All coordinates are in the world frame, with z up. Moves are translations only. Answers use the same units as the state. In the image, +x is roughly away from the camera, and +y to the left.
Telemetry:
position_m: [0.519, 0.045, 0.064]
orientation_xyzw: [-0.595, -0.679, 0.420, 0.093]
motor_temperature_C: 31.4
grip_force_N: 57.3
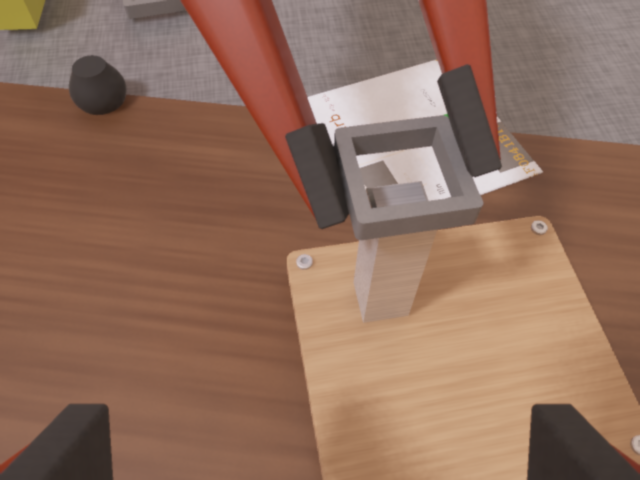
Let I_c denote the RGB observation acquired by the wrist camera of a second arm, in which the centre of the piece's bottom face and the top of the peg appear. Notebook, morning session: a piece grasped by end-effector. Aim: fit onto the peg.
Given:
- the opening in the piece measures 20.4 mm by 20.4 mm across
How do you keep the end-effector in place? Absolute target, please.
[0.519, 0.045, 0.064]
